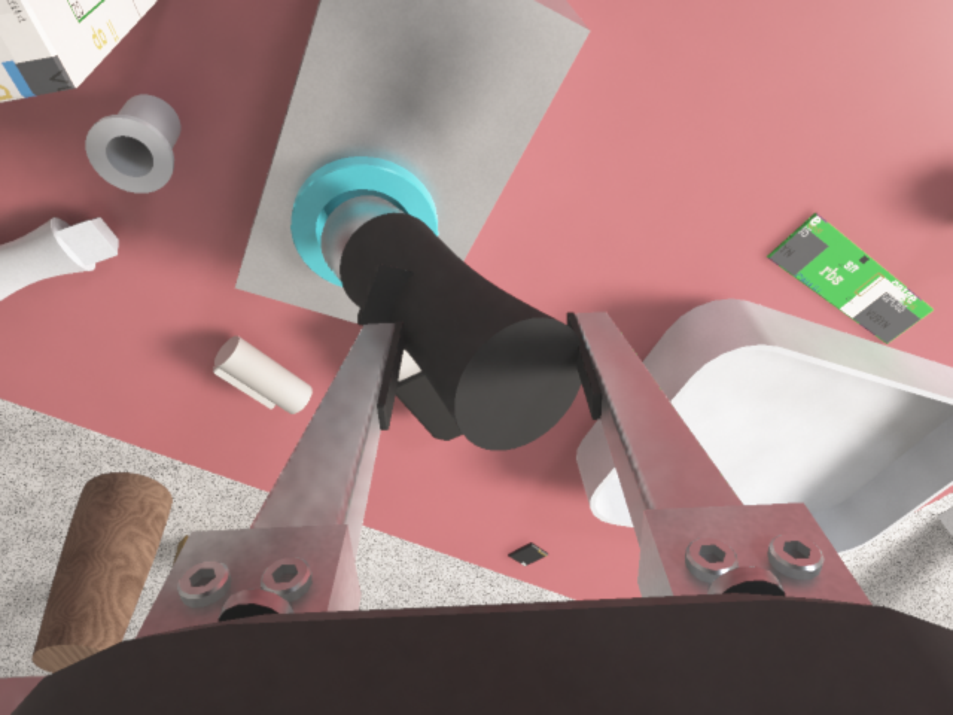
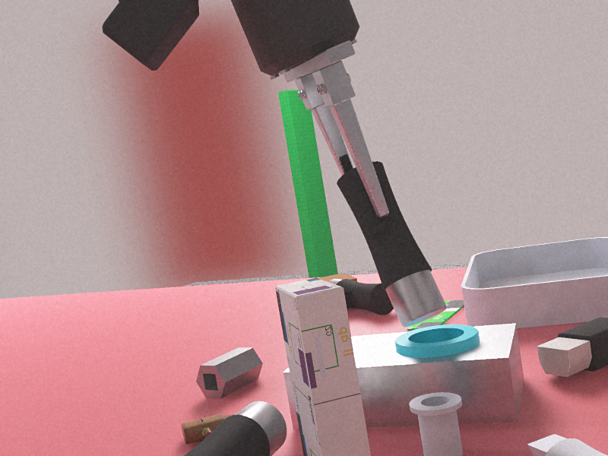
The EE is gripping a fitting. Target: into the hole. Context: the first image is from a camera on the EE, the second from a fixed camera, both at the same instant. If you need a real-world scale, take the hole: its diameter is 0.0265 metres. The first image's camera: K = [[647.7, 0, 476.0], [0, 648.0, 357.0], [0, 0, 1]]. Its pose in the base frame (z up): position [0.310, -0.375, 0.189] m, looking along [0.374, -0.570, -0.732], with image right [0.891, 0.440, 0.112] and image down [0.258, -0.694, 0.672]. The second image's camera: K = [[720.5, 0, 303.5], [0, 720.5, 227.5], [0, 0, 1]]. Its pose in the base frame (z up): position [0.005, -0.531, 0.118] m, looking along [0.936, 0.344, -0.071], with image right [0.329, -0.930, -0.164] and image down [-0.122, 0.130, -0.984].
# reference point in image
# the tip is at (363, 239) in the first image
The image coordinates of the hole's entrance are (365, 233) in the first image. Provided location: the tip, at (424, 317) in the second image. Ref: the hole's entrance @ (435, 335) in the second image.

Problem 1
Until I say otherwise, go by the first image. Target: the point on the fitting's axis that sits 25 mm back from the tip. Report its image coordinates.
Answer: (400, 273)

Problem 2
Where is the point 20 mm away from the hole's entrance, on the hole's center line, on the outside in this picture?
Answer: (364, 276)

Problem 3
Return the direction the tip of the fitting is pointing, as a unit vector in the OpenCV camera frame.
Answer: [-0.47, -0.45, 0.76]

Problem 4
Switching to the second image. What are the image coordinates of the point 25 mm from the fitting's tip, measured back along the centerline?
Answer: (403, 270)

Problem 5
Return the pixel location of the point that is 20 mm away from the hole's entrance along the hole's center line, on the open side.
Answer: (429, 294)

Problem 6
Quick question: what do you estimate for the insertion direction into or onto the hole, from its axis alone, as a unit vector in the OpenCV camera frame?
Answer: [0.16, 0.98, 0.07]

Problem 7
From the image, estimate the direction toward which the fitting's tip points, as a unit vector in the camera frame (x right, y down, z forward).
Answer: [0.37, 0.89, -0.28]

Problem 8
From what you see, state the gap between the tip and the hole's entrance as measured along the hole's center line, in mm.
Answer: 9

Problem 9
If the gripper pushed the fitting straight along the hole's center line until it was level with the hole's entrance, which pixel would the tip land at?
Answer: (427, 336)

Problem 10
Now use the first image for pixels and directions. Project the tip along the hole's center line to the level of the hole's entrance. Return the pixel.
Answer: (364, 220)

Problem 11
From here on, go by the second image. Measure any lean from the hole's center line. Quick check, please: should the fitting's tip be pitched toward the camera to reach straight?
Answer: No

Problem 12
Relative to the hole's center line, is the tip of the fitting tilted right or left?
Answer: right

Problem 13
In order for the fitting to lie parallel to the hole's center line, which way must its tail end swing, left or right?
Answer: right

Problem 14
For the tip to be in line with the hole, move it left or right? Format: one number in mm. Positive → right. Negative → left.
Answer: +4

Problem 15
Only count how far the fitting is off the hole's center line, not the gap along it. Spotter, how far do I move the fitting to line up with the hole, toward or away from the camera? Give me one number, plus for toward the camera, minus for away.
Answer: -1 mm

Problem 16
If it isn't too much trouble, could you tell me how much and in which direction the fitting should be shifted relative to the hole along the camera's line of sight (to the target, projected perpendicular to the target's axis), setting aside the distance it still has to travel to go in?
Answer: 1 mm away from the camera

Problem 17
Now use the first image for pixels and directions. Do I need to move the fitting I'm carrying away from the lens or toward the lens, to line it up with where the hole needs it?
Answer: I need to move it away from the lens.

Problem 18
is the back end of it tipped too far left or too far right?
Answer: right
